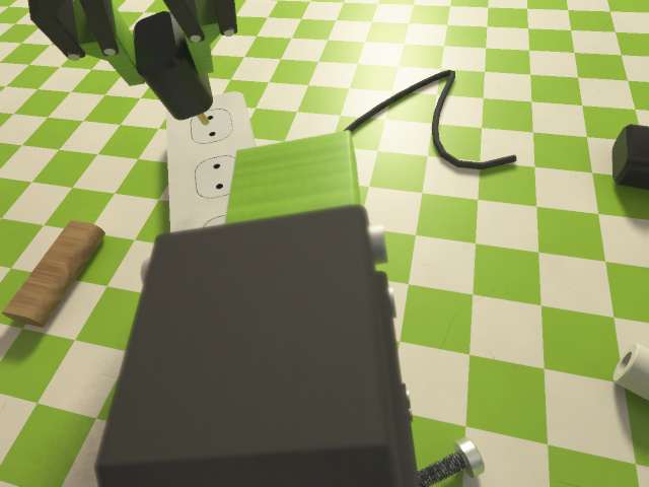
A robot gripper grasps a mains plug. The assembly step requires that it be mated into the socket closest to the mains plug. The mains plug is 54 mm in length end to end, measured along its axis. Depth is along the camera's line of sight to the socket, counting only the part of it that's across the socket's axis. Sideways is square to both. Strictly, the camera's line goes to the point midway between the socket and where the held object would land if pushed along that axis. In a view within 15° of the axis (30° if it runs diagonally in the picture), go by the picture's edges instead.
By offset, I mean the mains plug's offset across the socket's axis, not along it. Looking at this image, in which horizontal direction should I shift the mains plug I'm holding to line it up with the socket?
To the left.

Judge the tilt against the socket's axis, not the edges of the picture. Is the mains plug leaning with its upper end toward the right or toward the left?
Its upper end is leaning toward the left.

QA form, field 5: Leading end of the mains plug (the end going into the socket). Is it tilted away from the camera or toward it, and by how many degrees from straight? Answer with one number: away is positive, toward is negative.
10°

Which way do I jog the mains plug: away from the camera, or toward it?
toward
